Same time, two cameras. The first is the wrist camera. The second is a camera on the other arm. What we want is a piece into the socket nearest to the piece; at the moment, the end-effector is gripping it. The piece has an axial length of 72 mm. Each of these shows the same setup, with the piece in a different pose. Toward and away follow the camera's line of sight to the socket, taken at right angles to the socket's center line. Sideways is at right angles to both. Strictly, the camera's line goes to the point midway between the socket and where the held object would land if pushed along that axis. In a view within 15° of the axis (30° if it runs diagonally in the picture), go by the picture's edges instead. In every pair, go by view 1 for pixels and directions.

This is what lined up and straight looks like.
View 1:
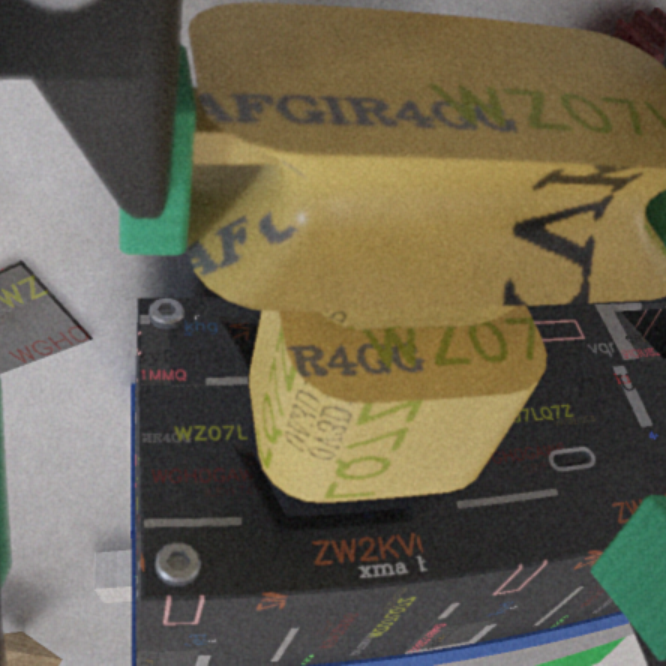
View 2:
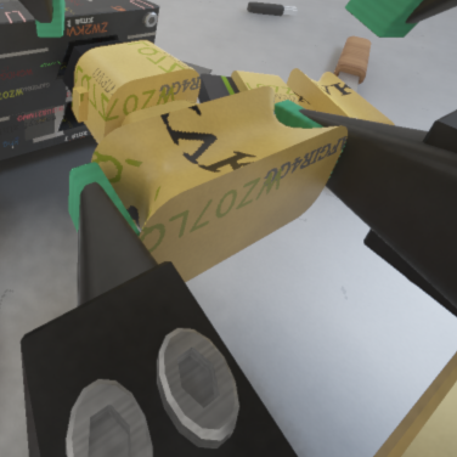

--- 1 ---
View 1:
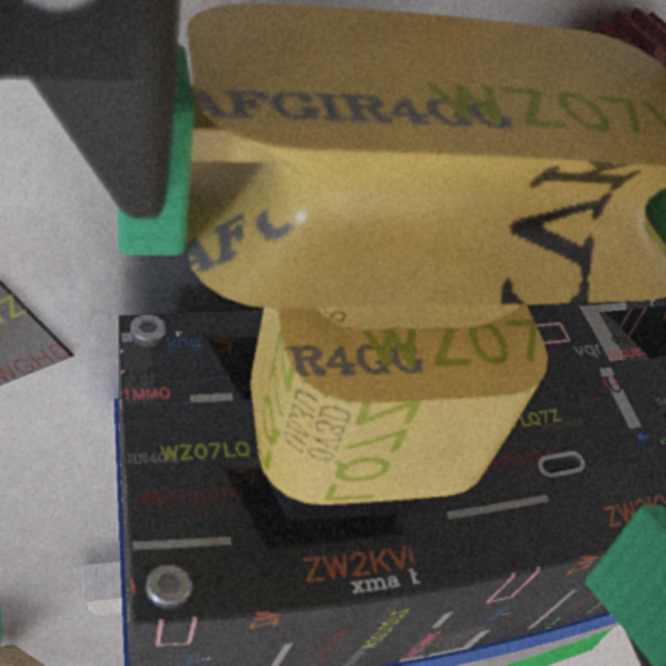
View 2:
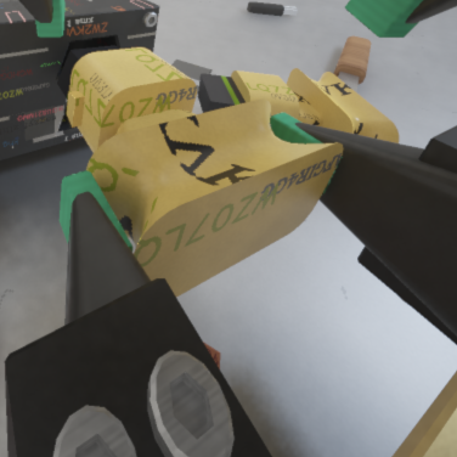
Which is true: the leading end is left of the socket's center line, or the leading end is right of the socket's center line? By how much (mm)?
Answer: right, 1 mm
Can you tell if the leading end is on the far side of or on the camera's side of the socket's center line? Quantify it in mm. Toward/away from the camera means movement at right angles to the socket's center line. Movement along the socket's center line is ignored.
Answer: far side, 2 mm
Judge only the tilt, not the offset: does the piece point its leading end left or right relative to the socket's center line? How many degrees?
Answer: right, 1°

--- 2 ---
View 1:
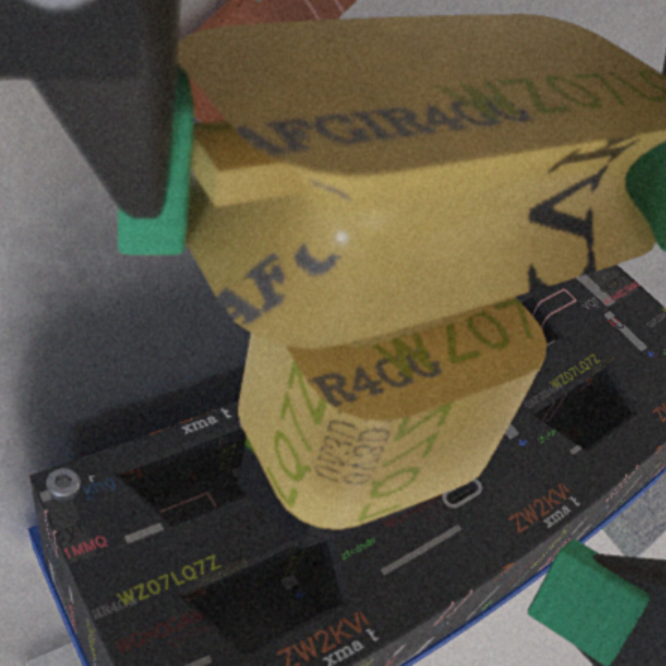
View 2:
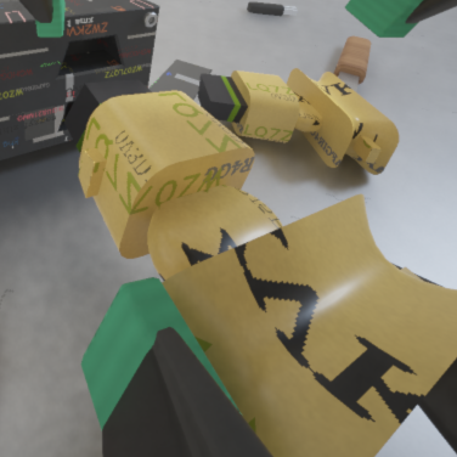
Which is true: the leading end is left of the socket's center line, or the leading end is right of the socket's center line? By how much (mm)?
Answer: right, 3 mm
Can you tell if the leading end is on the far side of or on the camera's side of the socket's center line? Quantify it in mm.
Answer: far side, 7 mm
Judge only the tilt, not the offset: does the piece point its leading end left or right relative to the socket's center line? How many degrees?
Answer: right, 1°

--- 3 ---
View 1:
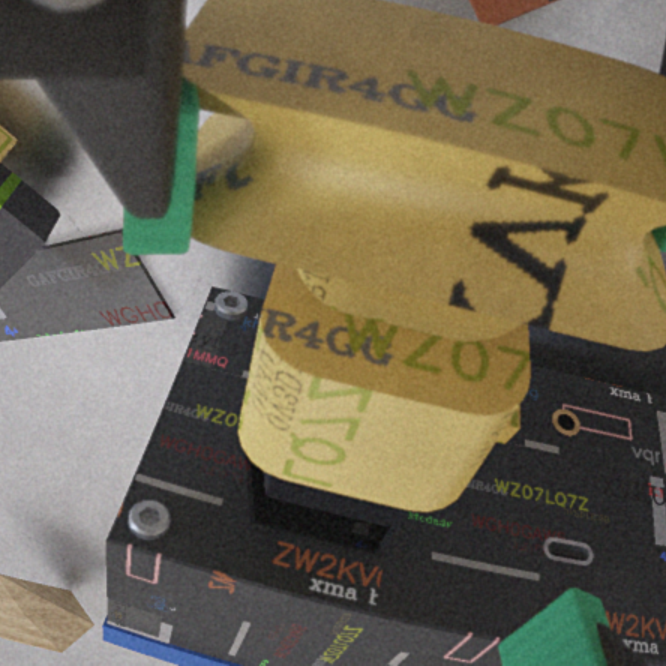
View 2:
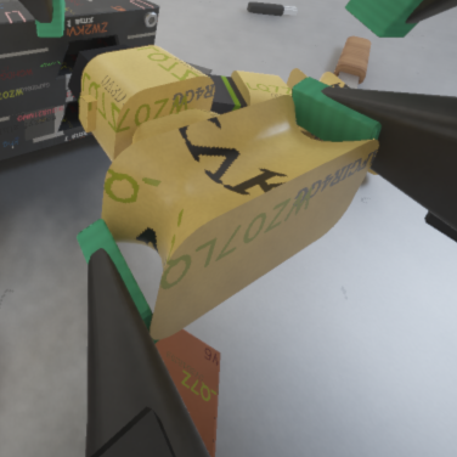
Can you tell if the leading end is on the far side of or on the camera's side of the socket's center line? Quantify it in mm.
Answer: 0 mm
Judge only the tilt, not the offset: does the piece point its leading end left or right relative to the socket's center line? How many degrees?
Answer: 0°

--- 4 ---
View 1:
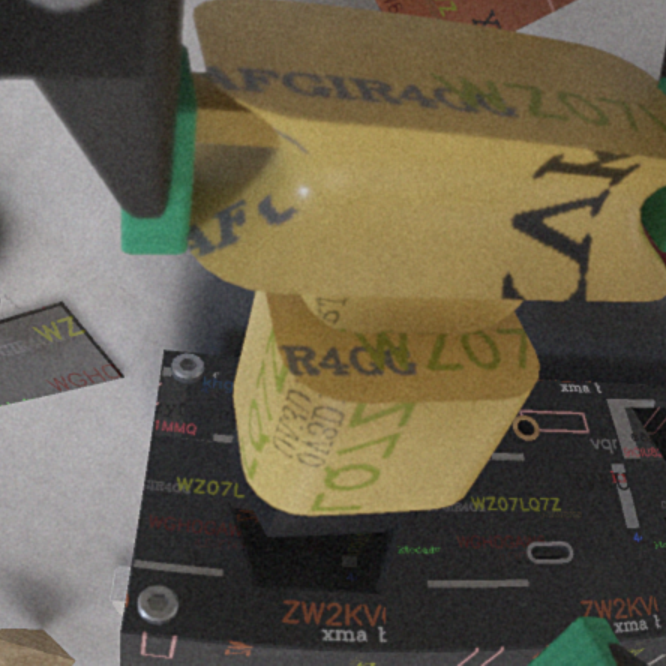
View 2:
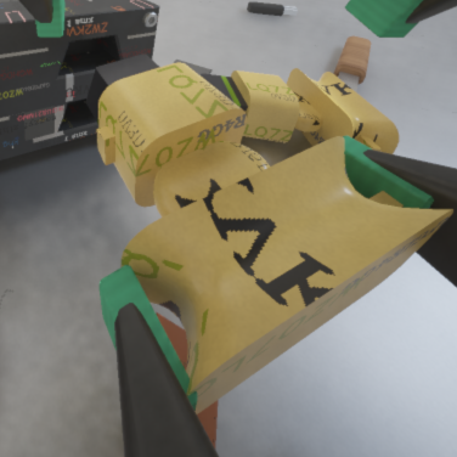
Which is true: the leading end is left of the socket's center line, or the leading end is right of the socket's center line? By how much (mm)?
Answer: left, 3 mm
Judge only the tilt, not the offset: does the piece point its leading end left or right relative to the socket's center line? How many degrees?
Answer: left, 1°
